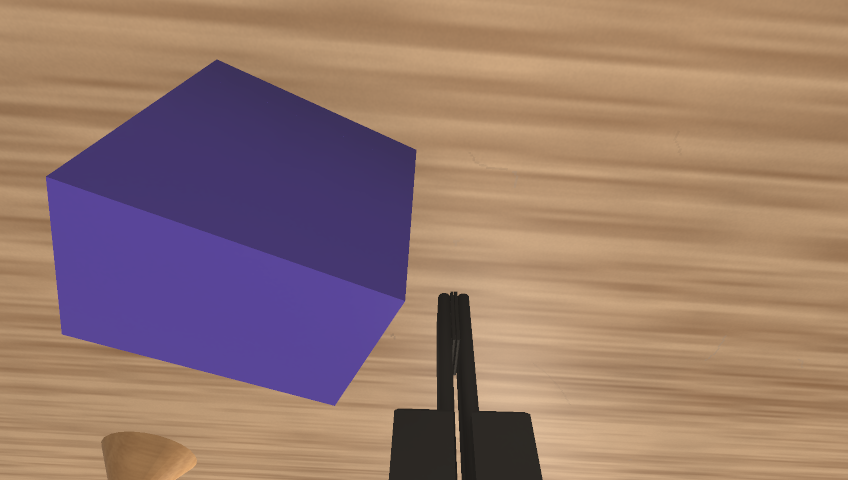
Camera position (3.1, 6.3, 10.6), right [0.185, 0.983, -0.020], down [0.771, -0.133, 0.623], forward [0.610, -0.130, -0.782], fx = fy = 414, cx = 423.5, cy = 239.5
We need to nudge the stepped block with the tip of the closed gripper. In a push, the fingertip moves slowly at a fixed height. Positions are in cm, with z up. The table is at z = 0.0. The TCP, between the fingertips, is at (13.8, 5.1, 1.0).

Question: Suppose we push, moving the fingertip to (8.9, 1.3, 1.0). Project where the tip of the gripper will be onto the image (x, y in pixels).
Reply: (293, 207)

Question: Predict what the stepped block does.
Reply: It slides along with almost no turn.
